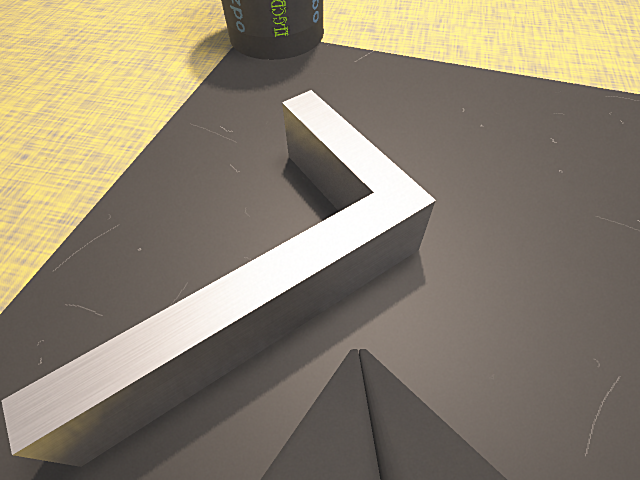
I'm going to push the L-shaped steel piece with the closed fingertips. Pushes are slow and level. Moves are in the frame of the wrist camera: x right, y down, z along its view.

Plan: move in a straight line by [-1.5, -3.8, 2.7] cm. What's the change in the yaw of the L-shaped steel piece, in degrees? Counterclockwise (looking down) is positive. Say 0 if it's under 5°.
13

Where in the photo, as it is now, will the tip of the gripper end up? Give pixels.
[315, 244]

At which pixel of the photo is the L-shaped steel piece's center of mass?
[288, 254]
